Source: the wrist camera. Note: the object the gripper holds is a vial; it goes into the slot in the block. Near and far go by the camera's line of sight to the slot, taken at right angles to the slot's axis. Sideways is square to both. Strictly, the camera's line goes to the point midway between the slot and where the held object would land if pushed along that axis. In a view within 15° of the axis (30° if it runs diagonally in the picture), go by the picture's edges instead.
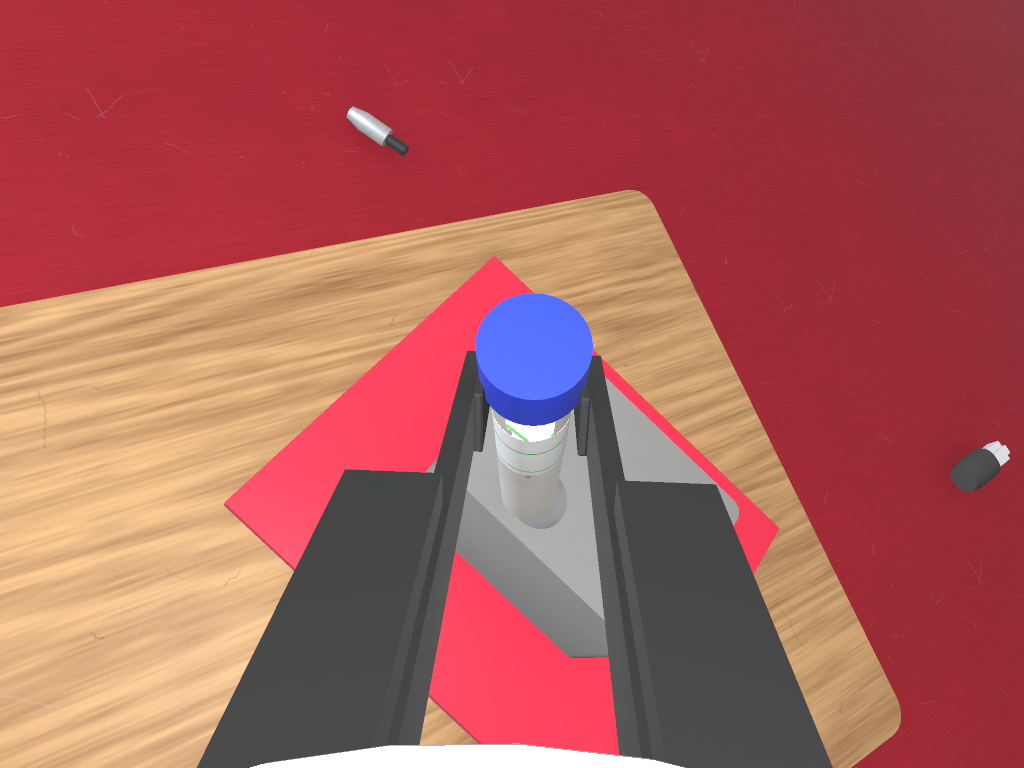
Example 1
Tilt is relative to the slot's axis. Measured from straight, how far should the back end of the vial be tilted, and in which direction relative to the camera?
18°, away from the camera

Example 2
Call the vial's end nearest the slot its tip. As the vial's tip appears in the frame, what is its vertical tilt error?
Tip tilted down

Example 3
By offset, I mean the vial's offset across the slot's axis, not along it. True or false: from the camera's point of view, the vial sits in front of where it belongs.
True

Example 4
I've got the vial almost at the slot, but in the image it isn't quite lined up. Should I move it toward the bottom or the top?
bottom

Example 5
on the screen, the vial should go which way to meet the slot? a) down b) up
a

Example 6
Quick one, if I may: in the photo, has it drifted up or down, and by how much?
Up, 3 mm
